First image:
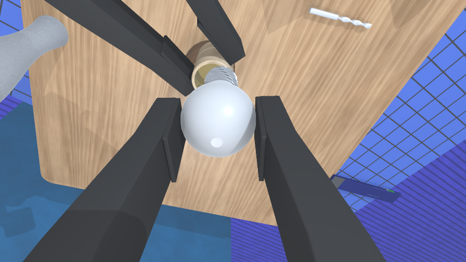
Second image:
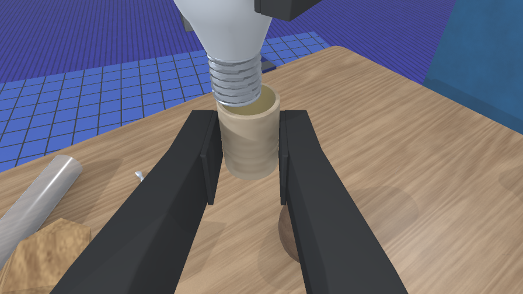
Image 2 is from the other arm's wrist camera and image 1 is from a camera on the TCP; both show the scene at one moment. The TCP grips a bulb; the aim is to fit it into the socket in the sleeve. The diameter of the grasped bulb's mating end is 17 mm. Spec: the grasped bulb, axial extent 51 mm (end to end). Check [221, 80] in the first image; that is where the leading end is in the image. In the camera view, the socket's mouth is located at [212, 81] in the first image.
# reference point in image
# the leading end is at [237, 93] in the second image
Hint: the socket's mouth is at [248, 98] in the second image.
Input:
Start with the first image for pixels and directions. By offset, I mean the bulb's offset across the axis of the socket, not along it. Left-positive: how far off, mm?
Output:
-4.5 mm

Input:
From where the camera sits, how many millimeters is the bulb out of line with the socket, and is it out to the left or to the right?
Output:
4.5 mm, to the right

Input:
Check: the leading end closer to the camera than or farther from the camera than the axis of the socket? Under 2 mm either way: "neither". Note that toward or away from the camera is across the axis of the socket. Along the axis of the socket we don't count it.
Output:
neither

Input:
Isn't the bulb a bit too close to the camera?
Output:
Yes

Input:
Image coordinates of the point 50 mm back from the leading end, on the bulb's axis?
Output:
[217, 141]

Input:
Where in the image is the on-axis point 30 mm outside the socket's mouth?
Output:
[208, 111]

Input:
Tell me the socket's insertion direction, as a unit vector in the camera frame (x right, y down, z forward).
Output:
[0.00, -0.58, 0.81]

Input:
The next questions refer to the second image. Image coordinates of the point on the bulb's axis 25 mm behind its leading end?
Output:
[231, 19]

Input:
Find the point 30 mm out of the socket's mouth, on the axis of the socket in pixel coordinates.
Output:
[243, 5]

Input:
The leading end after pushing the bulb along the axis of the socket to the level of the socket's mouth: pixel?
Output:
[237, 93]

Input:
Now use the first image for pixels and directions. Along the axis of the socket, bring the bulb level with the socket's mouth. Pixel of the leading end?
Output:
[221, 80]
